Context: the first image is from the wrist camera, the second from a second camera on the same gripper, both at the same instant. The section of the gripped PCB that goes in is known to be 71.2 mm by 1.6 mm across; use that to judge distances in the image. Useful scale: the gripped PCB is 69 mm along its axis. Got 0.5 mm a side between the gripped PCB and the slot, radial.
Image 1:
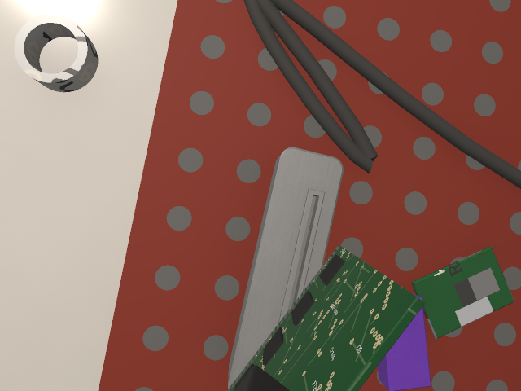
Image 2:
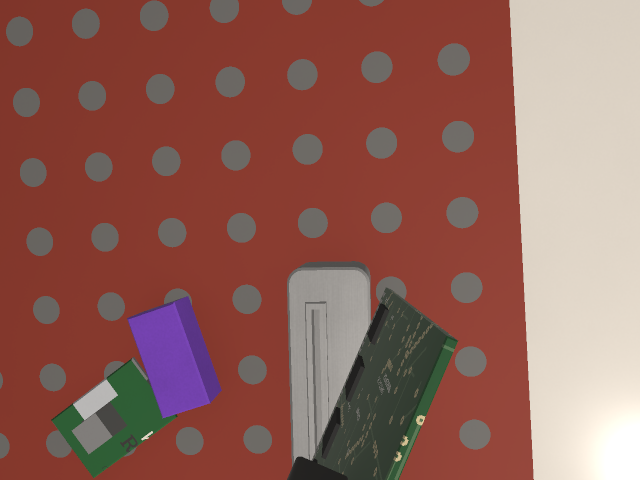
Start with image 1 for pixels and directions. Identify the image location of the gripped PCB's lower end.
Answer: (275, 331)

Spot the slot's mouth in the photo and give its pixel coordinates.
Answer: (296, 283)

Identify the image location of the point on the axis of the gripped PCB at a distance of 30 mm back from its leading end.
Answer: (276, 372)

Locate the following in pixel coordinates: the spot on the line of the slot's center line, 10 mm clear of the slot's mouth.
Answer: (301, 288)

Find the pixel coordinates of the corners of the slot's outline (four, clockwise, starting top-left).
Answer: (312, 195), (319, 197), (279, 374), (273, 373)

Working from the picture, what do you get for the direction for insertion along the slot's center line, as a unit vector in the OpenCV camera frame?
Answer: [-0.08, 0.05, 1.00]

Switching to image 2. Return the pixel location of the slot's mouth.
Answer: (318, 420)

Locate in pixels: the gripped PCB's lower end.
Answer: (336, 409)

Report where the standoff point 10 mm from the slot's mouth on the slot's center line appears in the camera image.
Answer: (314, 434)

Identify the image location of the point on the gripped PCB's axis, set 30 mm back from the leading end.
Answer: (337, 460)

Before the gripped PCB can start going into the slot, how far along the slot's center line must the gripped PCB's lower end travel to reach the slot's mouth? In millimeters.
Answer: 23 mm

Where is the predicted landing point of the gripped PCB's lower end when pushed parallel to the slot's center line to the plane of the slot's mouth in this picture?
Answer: (342, 379)

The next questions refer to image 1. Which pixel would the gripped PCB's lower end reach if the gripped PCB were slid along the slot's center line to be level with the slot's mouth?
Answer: (269, 313)

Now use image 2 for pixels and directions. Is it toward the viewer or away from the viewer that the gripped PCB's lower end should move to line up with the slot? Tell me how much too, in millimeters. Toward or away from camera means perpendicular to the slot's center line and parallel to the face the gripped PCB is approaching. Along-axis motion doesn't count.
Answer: Away, 15 mm

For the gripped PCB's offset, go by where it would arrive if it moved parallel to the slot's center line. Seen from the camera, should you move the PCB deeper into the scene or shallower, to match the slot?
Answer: Deeper

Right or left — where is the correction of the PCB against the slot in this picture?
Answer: Left

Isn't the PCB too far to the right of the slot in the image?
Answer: Yes

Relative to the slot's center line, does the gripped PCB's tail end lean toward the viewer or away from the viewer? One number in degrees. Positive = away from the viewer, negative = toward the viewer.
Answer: -4

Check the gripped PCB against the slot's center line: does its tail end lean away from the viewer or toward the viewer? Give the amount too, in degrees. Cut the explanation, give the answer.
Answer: Toward, 4 degrees

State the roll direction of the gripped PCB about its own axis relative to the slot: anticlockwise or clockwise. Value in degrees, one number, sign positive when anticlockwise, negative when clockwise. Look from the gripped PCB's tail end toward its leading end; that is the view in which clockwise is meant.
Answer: -24

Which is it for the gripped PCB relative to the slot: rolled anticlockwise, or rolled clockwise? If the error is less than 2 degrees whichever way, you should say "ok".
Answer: Clockwise

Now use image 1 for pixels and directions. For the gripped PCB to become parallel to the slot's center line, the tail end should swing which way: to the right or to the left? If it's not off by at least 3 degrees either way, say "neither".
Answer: Right
